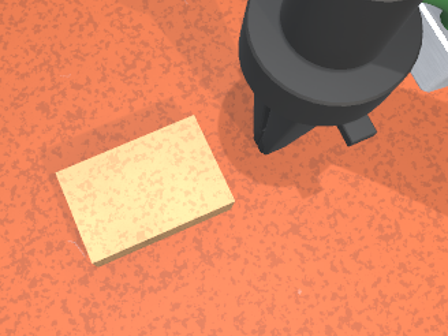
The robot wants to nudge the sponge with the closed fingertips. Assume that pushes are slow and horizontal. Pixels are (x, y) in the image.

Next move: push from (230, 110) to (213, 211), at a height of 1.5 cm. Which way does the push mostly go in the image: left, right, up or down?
down

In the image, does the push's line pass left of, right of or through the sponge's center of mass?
Right of it

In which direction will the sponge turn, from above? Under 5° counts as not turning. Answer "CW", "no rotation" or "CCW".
CW
